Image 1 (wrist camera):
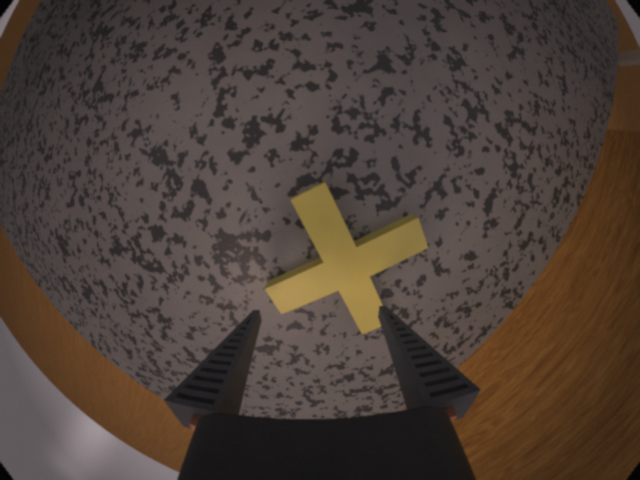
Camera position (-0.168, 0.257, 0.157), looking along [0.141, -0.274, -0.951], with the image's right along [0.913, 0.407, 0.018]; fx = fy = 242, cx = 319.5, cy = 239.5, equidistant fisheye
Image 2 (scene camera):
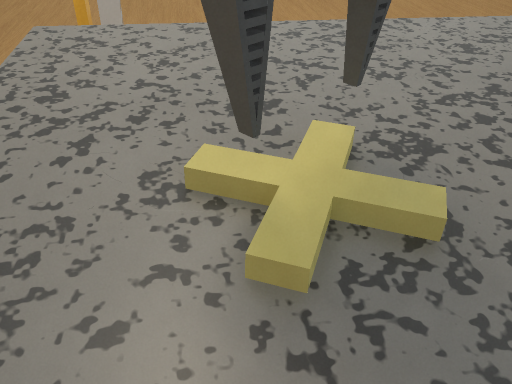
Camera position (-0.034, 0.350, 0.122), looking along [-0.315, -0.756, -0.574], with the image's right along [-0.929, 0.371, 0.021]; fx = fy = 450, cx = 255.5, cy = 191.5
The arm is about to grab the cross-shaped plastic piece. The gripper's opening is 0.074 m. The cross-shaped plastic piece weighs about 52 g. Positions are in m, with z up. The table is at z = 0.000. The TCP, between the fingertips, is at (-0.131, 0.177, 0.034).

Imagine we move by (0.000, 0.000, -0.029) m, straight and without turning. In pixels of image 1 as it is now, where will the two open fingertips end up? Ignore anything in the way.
(268, 292) and (369, 289)

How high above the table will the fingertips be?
0.005 m

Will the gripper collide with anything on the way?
Yes
